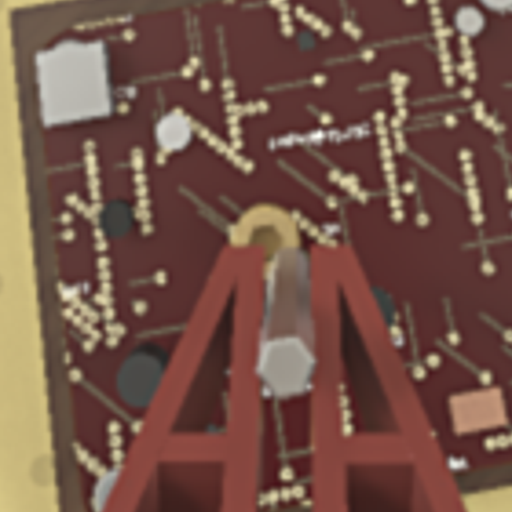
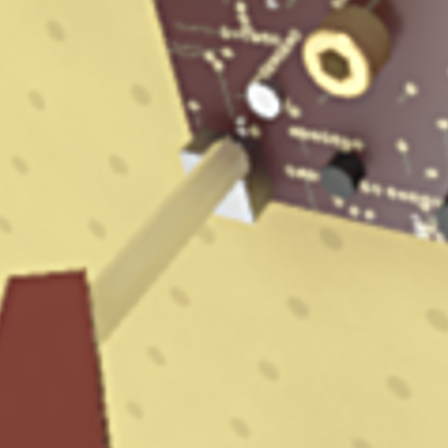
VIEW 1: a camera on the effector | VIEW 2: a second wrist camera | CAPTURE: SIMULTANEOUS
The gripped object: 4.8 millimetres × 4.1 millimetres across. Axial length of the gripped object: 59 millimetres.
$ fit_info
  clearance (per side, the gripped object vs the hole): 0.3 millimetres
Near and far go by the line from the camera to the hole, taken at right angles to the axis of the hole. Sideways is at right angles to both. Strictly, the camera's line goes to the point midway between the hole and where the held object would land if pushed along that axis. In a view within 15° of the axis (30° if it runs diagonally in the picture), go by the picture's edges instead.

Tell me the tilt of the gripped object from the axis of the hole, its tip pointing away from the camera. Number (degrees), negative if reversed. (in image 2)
0.6
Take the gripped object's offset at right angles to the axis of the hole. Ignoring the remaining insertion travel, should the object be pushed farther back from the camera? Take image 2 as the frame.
Yes.
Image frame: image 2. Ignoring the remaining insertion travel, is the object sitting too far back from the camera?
No.
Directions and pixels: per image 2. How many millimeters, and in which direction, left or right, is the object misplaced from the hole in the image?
2.1 mm, left
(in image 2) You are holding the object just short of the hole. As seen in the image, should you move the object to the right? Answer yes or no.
Yes
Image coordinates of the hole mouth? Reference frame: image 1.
(265,243)
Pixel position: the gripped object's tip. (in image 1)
(289,265)
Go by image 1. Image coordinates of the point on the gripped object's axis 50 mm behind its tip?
(286,346)
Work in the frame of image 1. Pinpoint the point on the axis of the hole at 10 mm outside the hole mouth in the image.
(263,252)
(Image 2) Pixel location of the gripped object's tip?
(232,155)
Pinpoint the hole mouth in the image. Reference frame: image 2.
(335,65)
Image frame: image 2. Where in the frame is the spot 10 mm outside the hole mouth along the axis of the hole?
(296,110)
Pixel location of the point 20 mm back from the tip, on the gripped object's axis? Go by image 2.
(133,270)
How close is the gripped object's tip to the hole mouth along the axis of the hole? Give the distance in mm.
24.2 mm
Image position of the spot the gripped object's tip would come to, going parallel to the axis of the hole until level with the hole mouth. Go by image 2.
(332,41)
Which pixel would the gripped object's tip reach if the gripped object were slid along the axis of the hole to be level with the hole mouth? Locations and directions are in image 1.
(291,243)
